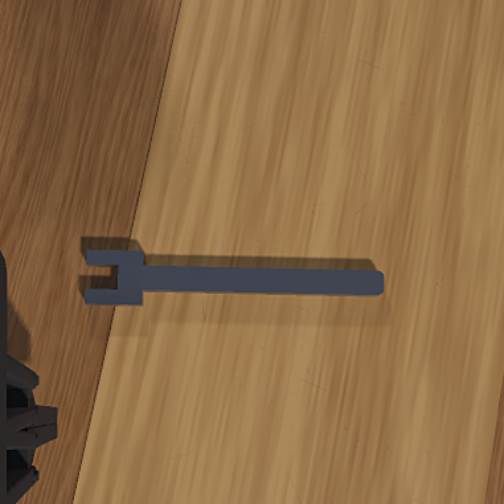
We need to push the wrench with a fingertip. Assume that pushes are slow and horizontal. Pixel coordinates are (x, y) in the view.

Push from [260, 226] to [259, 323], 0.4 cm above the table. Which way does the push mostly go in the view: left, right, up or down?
down

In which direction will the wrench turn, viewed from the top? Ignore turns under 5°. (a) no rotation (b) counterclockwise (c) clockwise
c
